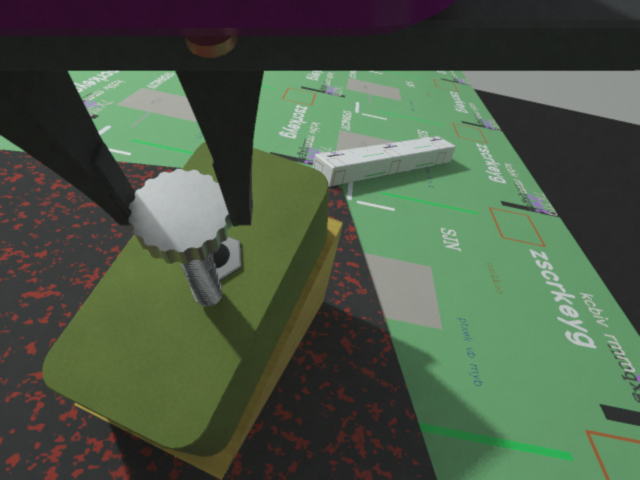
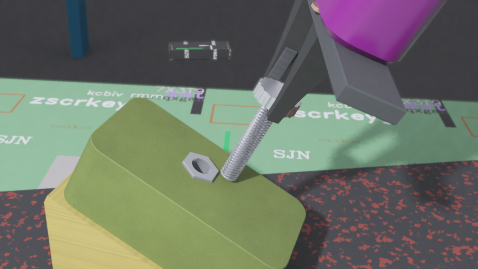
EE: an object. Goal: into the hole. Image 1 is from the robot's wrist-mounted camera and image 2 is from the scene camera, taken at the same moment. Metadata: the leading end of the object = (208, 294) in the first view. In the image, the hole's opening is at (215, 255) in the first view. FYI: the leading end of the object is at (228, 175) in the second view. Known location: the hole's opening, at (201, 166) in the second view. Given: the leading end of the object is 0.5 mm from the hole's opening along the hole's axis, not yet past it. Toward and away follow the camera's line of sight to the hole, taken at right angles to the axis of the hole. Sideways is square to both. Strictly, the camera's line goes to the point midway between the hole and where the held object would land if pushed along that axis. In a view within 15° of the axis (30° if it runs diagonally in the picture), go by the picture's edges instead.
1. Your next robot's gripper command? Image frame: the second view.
Swing the object's back end 5.4 degrees closer to the camera, pivoting on its tip. Shift the object 11.7 mm left and 4.6 mm closer to the camera. Then guide it straight in.
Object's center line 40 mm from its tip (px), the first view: (184, 222)
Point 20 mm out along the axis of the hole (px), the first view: (198, 220)
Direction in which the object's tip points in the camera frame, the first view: [-0.10, 0.48, 0.87]
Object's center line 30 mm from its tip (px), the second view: (262, 121)
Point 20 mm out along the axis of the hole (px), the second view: (222, 132)
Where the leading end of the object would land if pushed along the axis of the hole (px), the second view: (227, 176)
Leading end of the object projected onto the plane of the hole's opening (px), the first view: (208, 294)
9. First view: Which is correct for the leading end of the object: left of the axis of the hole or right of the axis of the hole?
Left
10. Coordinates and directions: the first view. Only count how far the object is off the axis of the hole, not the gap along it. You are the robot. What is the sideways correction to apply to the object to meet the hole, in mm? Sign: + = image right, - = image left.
+6.6 mm
